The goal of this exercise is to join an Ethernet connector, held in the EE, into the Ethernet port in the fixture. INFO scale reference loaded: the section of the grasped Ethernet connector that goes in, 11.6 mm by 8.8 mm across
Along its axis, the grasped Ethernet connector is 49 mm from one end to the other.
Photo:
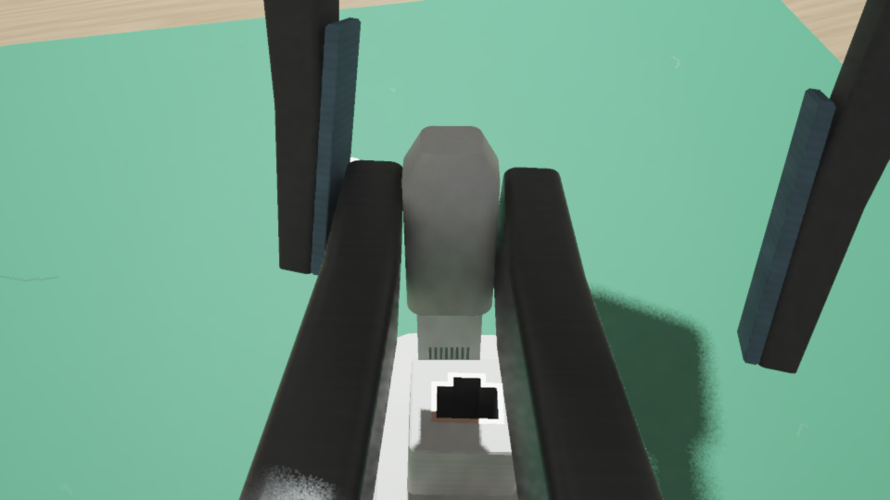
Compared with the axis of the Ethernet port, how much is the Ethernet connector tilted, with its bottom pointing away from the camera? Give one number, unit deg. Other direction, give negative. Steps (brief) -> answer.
Bottom at [449, 347]
30 mm back along its center line: [450, 231]
If it were straight, that would be at [460, 242]
The difference has a component of 9.9 px further from the camera
At about 4.49 px/mm, that's 9.9 / 4.49 = 2.2 mm
Its top leans asin(2.2 / 30) = 4° that way, so its bottom points nearer to the camera
=> -4
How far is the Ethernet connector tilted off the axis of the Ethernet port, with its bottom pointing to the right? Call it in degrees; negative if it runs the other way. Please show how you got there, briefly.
Bottom at [449, 347]
30 mm back along its center line: [450, 231]
If it were straight, that would be at [460, 242]
The difference has a component of 11.2 px to the left
At about 6.08 px/mm, that's 11.2 / 6.08 = 1.8 mm
Its top leans asin(1.8 / 30) = 3° that way, so its bottom points to the right
=> 3
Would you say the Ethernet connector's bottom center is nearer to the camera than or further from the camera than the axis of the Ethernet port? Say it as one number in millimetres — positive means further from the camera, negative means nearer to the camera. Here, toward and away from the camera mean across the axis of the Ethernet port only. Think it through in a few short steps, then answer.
Bottom at [449, 347], Ethernet port at [467, 402]
Gap along the axis ≈ 13.5 mm
Pushed straight in, it lands at [444, 385]
Its miss has a component of 14.2 px further from the camera
Scale that way ≈ 4.29 px/mm
Offset = 14.2 / 4.29 = 3.3 mm
=> 3.3
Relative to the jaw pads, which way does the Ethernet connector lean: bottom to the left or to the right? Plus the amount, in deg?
right, 3°
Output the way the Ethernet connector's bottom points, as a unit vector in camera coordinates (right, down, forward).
[-0.01, 0.72, 0.69]
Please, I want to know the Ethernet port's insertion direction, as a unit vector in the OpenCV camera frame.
[-0.06, 0.66, 0.75]
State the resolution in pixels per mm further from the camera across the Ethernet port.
4.4
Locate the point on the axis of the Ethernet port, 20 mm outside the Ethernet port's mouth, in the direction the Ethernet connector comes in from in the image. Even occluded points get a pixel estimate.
[475, 345]
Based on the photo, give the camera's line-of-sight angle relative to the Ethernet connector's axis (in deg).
39°
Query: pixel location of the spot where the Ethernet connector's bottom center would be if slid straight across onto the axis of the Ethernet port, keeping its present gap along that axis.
[472, 364]
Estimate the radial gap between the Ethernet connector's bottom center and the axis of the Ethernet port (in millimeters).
5.9 mm
